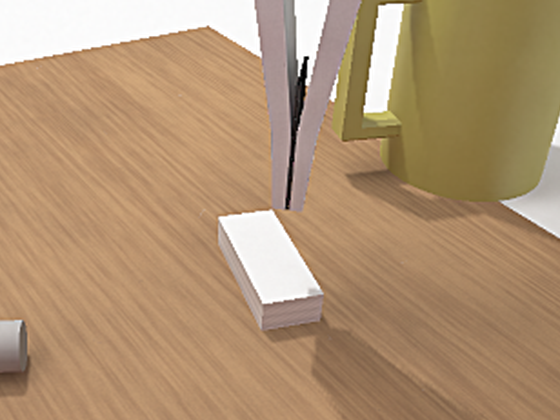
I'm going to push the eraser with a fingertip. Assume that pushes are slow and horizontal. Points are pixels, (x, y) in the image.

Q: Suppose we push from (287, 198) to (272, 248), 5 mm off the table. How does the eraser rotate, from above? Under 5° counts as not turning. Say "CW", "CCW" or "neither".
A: CCW
